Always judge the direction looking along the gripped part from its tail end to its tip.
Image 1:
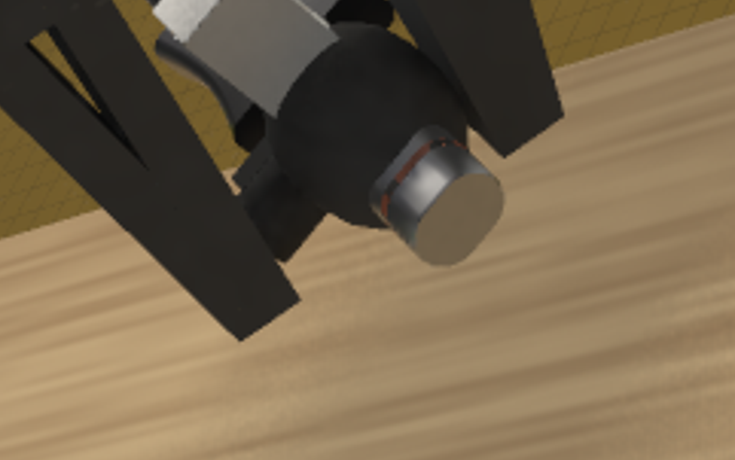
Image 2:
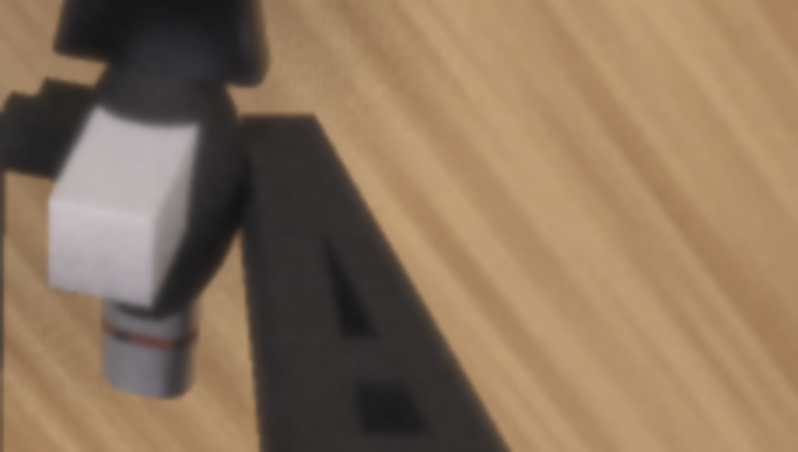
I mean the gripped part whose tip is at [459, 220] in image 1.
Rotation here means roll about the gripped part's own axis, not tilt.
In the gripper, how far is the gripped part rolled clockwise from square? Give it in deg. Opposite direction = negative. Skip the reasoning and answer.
18
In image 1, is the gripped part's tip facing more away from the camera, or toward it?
toward
